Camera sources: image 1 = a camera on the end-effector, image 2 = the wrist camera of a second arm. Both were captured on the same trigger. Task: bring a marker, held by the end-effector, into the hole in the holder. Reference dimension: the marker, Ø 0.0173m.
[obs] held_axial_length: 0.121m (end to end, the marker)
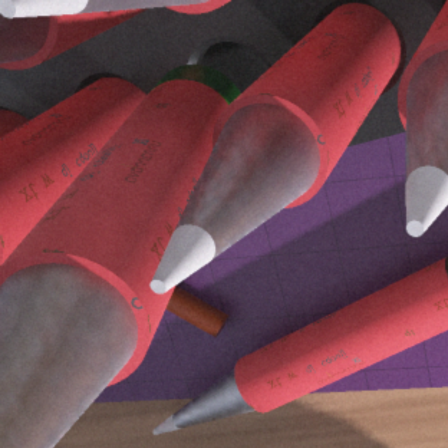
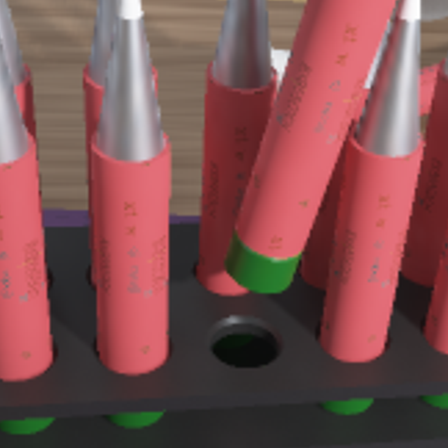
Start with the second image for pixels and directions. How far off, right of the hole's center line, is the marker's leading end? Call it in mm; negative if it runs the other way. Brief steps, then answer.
Leading end at [257, 273], hole at [244, 341]
Gap along the axis ≈ 21.4 mm
Pushed straight in, it lands at [251, 337]
Its miss has a component of 6.2 px right
Scale that way ≈ 3.83 px/mm
Offset = 6.2 / 3.83 = 1.6 mm
=> 1.6
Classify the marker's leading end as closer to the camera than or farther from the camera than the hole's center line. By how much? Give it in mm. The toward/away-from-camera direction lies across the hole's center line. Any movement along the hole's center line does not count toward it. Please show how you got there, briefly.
The second image: leading end at [257, 273], hole at [244, 341]
The first image: leading end at [201, 109], hole at [232, 85]
Let g be the gap along the axis, d the offset away from the second image's camera, and s the offset to the right in the second image
s ≈ 1.6 mm
In the second image it looks 17.1 mm out along the axis: 0.75 g + 0.66 d = 17.1
In the first image it looks 7.5 mm out along the axis: 0.44 g - 0.48 d - 0.76 s = 7.5
Solving: g = 21.5 mm, d = 1.5 mm
=> 1.5 mm farther
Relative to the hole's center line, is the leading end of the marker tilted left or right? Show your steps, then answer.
Leading end at [257, 273]
50 mm back along its center line: [317, 98]
If it were straight, that would be at [272, 91]
The difference has a component of 45.0 px right
At about 4.59 px/mm, that's 45.0 / 4.59 = 9.8 mm
Its tail end leans asin(9.8 / 50) = 11° that way, so its leading end points left
=> left
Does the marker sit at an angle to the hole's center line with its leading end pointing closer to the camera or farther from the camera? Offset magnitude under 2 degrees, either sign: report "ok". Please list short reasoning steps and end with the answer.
If it were straight, the marker would be seen about 52° from end-on
It's seen about 53° from end-on
Its tail end leans 53 - 52 = 1° farther from the camera, so its leading end points closer to the camera
=> ok
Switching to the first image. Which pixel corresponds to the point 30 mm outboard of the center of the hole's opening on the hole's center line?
[177, 132]
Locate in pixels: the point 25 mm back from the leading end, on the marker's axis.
[174, 152]
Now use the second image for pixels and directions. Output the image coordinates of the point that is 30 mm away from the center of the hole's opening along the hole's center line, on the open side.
[252, 248]
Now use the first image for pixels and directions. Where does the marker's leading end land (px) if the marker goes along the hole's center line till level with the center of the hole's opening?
[238, 77]
